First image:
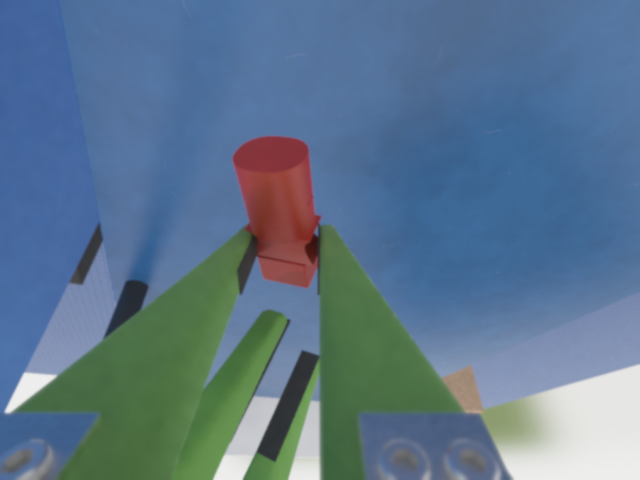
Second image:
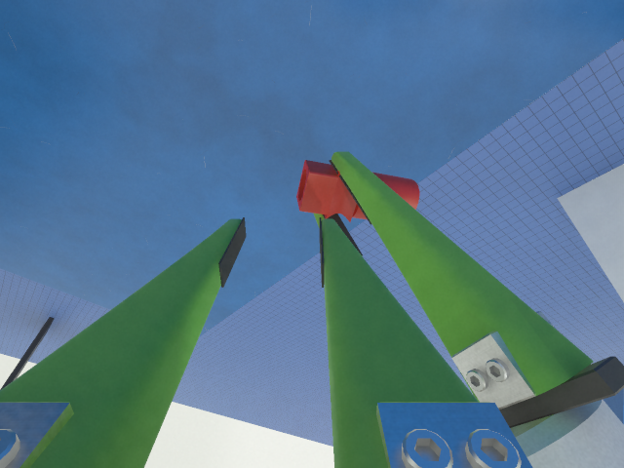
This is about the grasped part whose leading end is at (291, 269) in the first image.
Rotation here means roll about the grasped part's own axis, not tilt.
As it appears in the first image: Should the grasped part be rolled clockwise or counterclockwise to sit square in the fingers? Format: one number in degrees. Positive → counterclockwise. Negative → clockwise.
17
